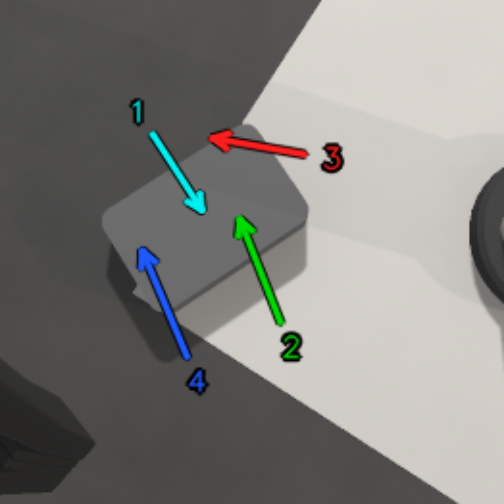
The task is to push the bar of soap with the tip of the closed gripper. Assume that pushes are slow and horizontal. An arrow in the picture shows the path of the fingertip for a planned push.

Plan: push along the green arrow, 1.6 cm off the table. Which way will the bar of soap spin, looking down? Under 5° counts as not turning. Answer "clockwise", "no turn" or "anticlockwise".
anticlockwise
